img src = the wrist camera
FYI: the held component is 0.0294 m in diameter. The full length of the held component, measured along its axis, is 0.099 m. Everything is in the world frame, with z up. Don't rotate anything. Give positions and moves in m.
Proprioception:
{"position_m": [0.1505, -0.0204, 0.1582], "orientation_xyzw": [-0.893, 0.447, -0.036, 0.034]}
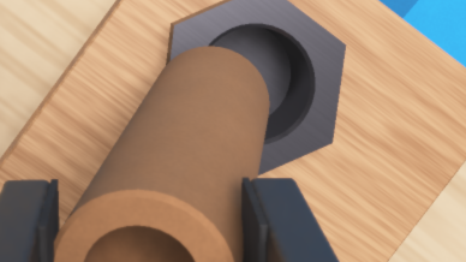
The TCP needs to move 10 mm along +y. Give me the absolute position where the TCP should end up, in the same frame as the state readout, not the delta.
[0.1505, -0.0104, 0.1582]
